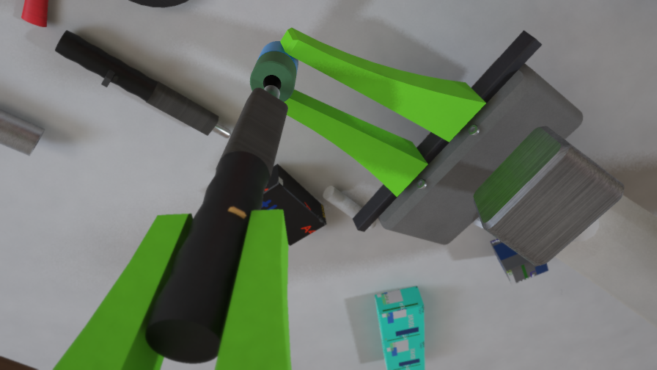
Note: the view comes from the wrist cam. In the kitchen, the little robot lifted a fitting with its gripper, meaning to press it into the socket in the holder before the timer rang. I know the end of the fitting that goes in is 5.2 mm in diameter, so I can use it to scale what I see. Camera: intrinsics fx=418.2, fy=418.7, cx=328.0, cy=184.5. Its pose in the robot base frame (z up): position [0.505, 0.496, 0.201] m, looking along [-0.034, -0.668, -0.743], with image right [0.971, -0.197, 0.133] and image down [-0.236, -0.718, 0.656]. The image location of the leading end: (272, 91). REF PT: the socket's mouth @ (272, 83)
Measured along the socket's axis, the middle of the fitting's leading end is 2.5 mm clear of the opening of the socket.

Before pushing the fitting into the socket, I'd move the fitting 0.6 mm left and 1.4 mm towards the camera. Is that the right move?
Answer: No. Swing the fitting's rear end 4° towards the camera, pivoting on its leading end. Then make that move, and slide it straight in.
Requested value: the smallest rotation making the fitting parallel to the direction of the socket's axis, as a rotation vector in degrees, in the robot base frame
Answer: [-2, 3, -1]
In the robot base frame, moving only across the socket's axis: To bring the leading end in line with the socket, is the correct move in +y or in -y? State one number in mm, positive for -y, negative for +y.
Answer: -1.5
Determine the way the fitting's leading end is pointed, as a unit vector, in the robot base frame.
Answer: [0.15, -0.12, -0.98]
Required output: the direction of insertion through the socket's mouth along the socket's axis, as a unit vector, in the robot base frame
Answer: [0.09, -0.16, -0.98]
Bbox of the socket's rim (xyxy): [263, 74, 281, 92]
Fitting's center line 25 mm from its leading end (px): (258, 131)
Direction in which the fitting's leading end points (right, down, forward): [0.04, -0.59, 0.81]
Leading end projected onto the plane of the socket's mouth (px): (272, 88)
